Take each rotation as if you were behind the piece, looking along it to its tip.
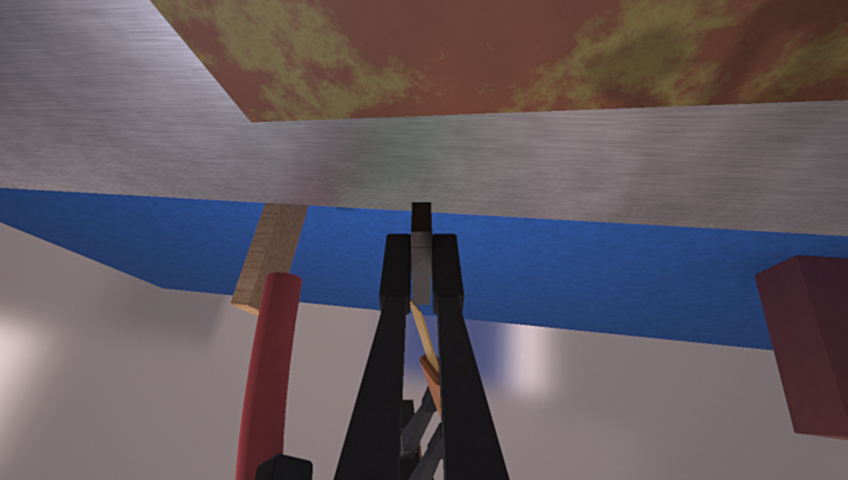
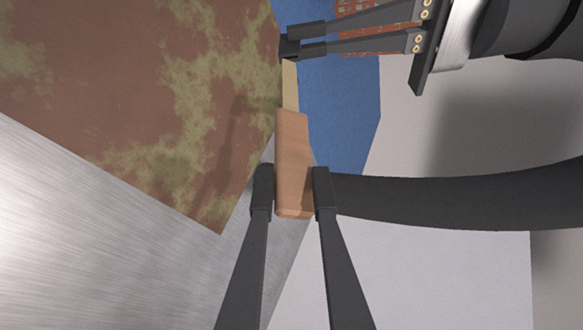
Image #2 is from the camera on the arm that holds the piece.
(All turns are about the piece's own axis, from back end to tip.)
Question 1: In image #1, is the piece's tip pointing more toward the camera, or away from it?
Toward
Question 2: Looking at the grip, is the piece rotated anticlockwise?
No
